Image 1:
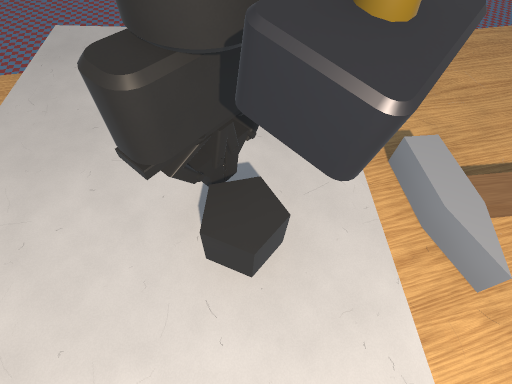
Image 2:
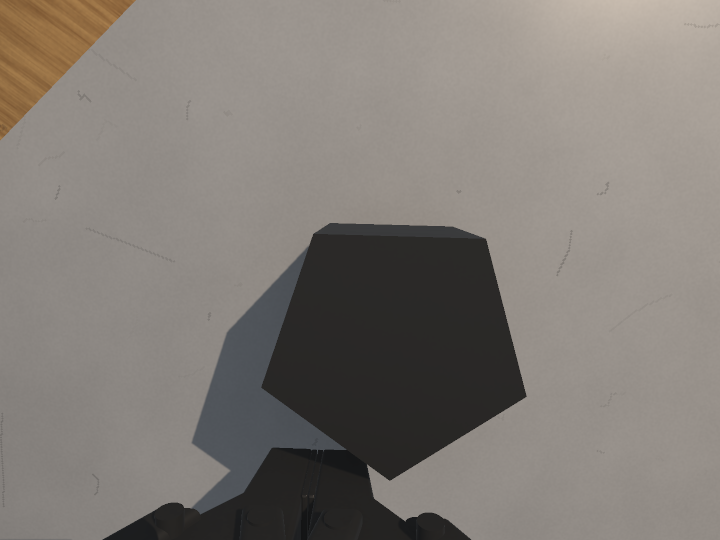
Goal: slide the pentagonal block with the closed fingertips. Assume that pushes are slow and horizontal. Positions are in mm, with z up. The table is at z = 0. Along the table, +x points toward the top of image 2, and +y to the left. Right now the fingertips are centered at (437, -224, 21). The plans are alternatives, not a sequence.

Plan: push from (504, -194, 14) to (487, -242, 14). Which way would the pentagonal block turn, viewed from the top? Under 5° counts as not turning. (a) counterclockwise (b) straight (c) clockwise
c

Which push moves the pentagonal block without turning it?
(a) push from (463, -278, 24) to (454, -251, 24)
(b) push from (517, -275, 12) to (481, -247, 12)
(b)

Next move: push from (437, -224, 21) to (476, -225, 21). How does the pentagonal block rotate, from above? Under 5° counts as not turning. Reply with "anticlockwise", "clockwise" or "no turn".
clockwise
